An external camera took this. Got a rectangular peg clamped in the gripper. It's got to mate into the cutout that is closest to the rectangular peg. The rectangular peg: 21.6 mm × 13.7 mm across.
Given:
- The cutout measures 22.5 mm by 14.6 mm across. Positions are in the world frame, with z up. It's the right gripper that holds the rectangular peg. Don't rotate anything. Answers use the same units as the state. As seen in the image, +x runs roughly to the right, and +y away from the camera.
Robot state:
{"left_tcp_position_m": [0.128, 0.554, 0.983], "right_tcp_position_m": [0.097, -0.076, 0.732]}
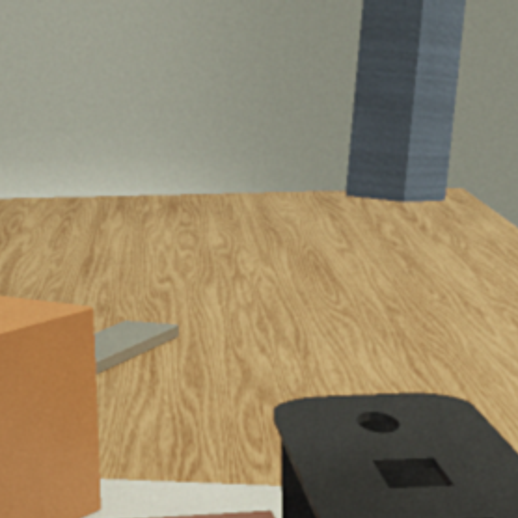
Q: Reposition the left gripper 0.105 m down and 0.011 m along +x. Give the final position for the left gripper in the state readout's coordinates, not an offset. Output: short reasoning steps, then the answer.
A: Now at [0.128, 0.554, 0.983]
Move by [0.011, 0.000, -0.105]
x: 0.128 + 0.011 = 0.139
y: 0.554 + 0.000 = 0.554
z: 0.983 - 0.105 = 0.878
Answer: [0.139, 0.554, 0.878]
